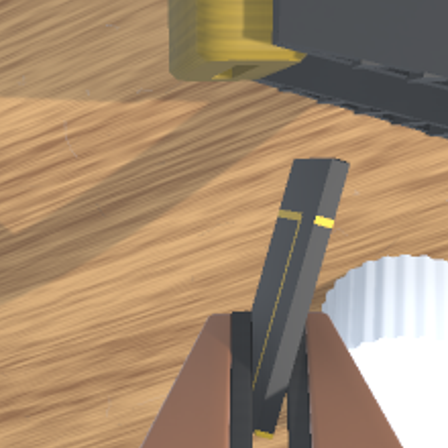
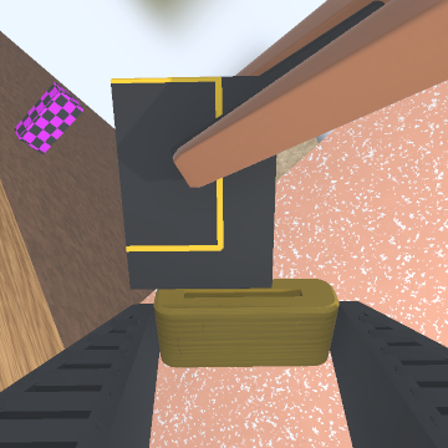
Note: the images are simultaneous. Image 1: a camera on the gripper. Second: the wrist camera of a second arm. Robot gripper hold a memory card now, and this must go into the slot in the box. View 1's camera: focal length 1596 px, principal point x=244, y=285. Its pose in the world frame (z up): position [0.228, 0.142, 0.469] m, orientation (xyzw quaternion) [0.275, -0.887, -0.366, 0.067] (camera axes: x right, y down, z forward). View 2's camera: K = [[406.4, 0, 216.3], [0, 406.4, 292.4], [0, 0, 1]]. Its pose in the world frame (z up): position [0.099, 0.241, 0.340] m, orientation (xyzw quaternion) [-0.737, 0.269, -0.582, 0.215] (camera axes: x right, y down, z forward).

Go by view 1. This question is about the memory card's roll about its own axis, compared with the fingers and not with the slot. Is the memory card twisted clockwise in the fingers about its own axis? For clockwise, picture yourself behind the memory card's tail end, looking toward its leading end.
Yes
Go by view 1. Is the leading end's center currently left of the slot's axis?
No
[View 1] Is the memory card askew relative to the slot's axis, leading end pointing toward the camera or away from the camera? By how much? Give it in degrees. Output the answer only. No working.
3 degrees away
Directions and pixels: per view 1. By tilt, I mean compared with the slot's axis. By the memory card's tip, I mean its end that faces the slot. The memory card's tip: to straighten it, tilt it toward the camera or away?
Toward, by 3°.
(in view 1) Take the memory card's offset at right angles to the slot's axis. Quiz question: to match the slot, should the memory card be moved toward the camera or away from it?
Toward it
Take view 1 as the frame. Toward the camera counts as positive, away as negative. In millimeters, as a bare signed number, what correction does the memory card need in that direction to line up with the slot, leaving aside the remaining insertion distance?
9.6
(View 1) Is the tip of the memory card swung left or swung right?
It's swung right.
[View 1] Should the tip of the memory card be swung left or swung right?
It should be swung left.
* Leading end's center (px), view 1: x=320, y=160
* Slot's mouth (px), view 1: x=234, y=72
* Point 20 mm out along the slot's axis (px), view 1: x=236, y=251
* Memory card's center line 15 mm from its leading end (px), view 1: x=286, y=282
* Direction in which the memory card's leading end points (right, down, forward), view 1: [0.27, -0.96, -0.03]
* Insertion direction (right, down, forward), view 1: [-0.01, -1.00, -0.07]
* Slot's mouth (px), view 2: x=242, y=293
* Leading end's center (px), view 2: x=201, y=287
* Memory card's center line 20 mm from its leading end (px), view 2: x=197, y=165
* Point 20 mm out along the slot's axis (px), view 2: x=245, y=203
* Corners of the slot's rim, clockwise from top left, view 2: x=184, y=290, x=300, y=288, x=302, y=296, x=183, y=297
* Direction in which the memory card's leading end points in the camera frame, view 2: [0.01, 0.94, 0.35]
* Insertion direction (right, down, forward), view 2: [0.01, 0.80, 0.60]
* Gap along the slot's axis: 9.8 mm
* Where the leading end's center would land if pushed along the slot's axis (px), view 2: x=203, y=329
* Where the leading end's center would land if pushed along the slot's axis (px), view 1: x=319, y=76
